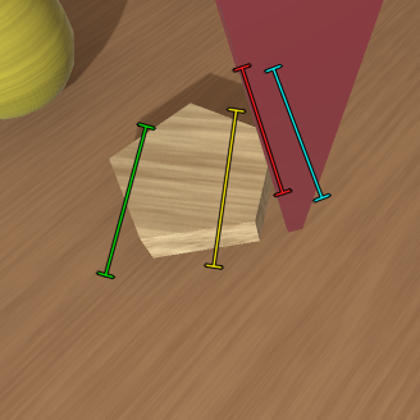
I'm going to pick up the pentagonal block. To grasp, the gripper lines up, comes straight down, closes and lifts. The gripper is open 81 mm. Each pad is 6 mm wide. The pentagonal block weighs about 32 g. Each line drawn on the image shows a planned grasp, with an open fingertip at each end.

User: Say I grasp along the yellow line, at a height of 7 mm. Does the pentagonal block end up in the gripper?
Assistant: Yes.
